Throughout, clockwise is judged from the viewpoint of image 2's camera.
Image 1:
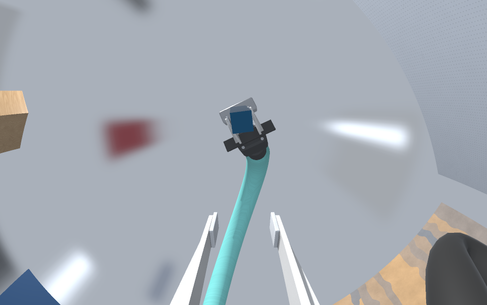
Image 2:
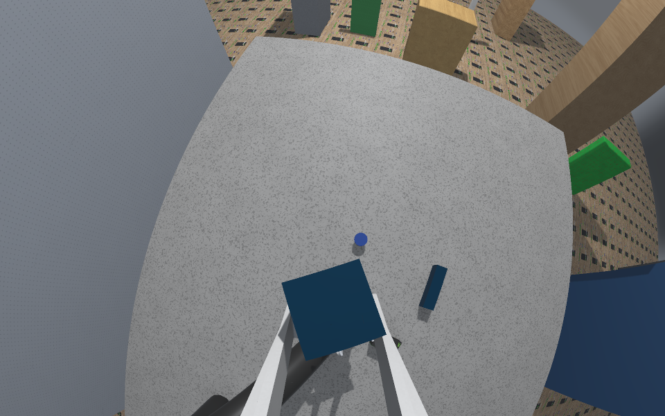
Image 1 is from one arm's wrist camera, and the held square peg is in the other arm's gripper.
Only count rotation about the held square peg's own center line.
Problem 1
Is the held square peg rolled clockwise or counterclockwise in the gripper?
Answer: counterclockwise
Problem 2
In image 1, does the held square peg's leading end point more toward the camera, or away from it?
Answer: toward
